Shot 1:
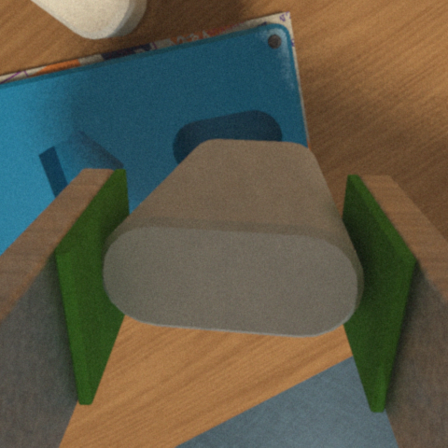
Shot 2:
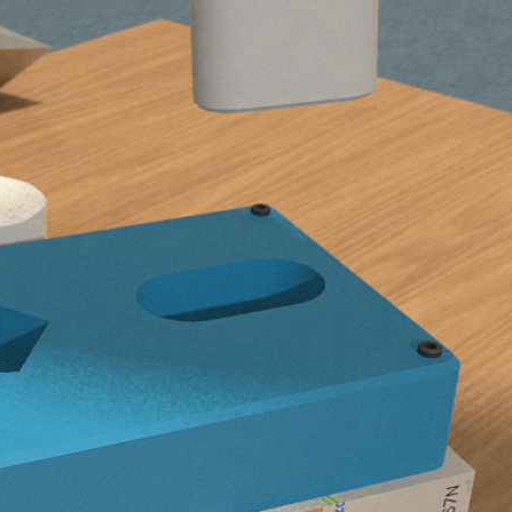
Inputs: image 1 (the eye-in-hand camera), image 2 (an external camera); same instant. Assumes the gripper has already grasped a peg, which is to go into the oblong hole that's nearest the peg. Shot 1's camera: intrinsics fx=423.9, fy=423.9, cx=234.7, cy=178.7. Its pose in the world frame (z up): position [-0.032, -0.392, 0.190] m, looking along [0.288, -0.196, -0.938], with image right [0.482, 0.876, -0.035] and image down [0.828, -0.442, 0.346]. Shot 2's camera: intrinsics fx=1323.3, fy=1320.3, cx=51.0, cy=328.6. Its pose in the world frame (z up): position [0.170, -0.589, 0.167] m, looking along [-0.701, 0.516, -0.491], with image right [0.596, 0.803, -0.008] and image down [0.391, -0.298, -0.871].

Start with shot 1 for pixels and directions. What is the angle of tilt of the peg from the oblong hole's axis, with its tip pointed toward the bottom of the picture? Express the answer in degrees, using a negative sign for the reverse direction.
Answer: 5.3
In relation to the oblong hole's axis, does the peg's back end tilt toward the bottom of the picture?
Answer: No
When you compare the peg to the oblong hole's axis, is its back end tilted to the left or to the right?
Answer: Left
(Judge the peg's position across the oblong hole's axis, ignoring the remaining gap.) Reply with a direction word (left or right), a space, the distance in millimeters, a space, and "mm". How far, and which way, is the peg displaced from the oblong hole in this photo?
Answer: right 9 mm
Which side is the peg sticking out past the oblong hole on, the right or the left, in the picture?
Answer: right
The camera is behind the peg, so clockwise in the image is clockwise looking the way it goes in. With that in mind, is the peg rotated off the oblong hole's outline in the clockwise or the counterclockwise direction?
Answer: It's rotated off in the clockwise direction.
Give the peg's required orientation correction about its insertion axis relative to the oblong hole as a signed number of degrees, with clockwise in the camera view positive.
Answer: -13.2°
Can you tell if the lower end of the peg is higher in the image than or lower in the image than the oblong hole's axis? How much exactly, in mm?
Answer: Higher, 4 mm
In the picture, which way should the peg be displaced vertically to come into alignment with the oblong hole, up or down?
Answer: Down
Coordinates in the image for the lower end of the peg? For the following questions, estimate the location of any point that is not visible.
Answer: (252, 169)
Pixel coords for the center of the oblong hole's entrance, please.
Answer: (227, 144)
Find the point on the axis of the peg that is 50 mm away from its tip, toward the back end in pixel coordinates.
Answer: (235, 243)
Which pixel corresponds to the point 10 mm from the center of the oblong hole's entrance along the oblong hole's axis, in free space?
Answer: (225, 152)
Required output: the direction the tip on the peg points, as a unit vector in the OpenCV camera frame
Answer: [0.09, -0.26, 0.96]
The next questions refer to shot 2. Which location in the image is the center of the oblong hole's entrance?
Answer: (231, 288)
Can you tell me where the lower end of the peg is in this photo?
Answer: (284, 97)
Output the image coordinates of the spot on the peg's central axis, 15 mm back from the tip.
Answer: (283, 19)
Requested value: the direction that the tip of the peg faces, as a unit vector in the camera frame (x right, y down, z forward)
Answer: [0.08, 0.91, 0.42]
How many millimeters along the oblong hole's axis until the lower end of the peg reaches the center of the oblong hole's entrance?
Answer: 39 mm
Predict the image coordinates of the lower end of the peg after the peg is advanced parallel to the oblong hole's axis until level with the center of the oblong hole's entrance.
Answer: (269, 276)
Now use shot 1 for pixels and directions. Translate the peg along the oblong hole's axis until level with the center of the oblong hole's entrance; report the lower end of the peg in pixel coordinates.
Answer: (252, 134)
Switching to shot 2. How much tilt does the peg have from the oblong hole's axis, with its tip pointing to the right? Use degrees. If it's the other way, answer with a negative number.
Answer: 4.8
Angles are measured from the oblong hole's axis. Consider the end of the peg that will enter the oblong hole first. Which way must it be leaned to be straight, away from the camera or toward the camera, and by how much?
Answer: Away from the camera, 4.1°
